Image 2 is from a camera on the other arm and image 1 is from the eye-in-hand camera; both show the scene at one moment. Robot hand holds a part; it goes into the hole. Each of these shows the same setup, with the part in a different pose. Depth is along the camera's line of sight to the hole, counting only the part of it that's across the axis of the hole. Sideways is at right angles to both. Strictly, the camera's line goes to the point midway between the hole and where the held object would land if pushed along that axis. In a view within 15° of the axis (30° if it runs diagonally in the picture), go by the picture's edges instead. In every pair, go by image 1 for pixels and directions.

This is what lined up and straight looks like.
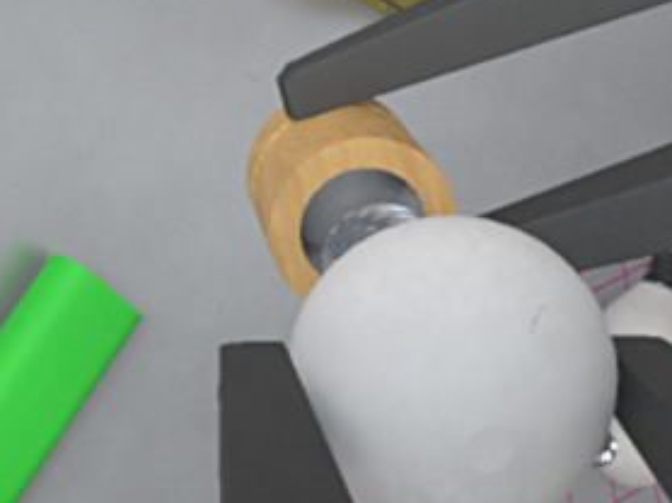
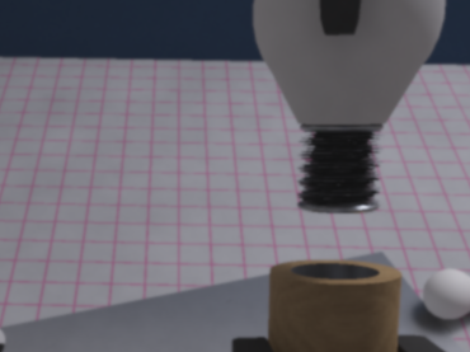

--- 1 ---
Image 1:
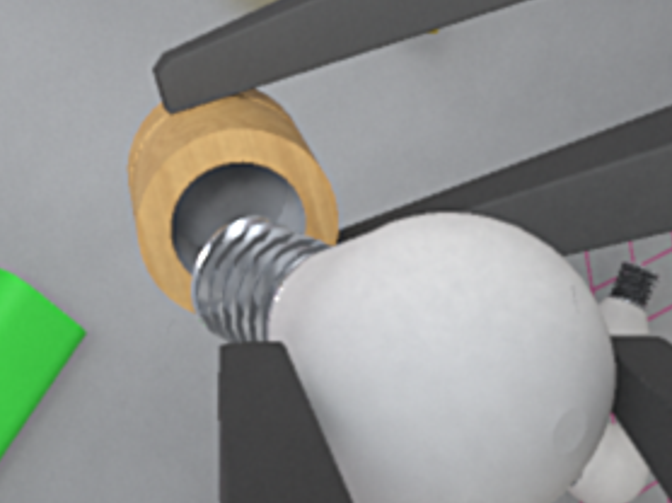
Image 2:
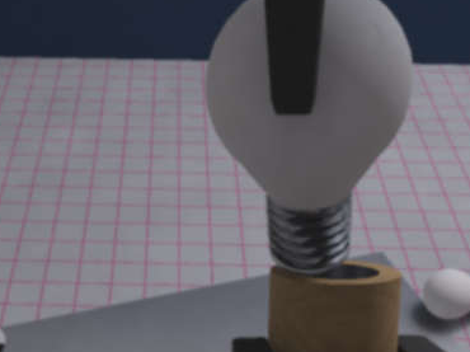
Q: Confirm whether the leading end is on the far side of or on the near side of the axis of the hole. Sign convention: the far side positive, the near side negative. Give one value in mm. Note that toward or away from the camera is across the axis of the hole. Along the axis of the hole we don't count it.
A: +4.1

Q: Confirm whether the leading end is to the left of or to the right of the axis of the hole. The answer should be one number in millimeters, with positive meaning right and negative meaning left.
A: -1.6

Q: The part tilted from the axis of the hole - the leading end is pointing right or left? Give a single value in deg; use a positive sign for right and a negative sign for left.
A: -29

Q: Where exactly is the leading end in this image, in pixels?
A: [239, 276]
